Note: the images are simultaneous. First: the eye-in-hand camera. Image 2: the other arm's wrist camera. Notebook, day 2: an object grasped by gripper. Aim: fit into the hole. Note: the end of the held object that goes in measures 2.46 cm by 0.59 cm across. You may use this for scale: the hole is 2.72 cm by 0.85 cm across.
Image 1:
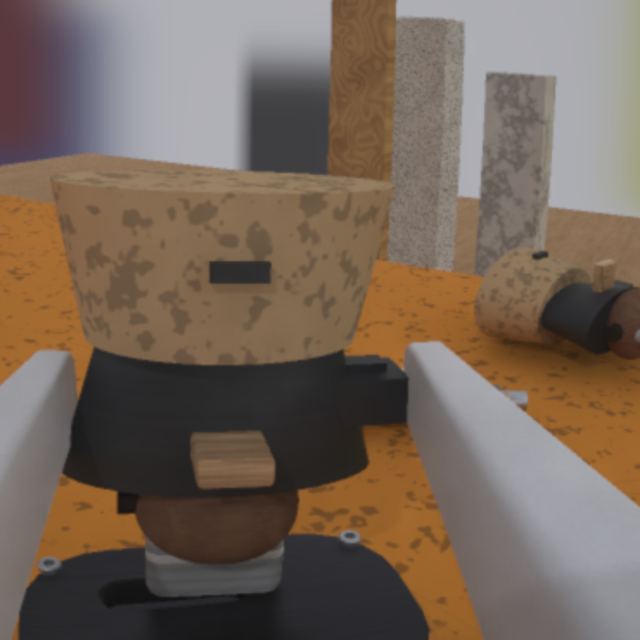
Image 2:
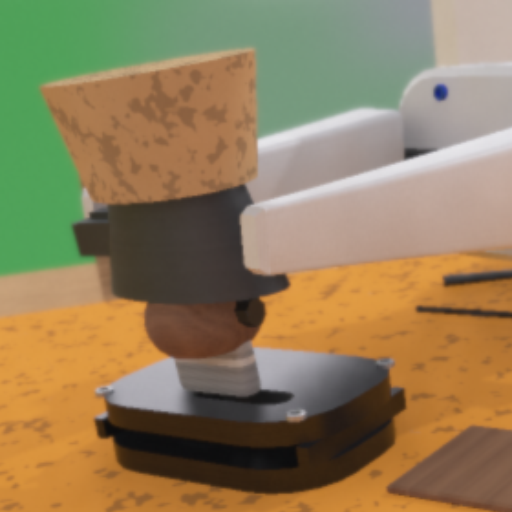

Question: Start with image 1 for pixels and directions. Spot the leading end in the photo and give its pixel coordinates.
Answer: (213, 586)
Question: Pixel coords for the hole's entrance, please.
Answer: (174, 591)
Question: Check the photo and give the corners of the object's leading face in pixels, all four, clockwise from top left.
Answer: (149, 580), (273, 574), (279, 591), (151, 597)
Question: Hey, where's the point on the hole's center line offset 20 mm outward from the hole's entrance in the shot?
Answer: (172, 501)
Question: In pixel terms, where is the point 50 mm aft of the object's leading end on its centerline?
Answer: (221, 328)
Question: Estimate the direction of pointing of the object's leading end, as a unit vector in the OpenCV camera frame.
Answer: [-0.03, 1.00, 0.08]
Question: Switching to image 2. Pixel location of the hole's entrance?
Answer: (242, 394)
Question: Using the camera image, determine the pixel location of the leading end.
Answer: (221, 388)
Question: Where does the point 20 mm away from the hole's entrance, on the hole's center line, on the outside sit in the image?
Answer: (230, 312)
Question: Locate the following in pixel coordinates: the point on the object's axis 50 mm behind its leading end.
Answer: (171, 180)
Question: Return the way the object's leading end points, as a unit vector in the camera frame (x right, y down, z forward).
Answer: [0.17, 0.91, 0.38]
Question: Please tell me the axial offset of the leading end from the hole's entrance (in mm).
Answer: 0.7 mm
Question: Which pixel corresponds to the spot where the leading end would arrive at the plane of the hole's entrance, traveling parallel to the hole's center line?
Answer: (221, 391)
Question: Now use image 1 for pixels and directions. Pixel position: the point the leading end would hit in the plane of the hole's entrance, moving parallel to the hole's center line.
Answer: (213, 589)
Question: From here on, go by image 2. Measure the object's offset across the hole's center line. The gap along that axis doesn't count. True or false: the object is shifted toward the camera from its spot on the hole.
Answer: False
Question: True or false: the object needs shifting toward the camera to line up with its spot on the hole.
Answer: True
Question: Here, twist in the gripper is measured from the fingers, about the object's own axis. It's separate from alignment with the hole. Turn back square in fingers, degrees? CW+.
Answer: +8°
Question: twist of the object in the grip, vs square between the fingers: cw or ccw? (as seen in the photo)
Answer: ccw
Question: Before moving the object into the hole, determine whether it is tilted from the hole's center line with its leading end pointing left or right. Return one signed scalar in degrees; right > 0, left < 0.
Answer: 4
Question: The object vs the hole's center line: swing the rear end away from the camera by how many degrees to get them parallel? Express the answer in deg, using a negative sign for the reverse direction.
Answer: 2
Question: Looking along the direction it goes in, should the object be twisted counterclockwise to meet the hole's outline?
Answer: Yes.
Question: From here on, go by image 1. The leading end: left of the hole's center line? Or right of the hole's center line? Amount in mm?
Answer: Right, 7.1 mm
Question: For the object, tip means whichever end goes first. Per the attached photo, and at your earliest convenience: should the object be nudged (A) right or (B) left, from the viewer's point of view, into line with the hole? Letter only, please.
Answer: B
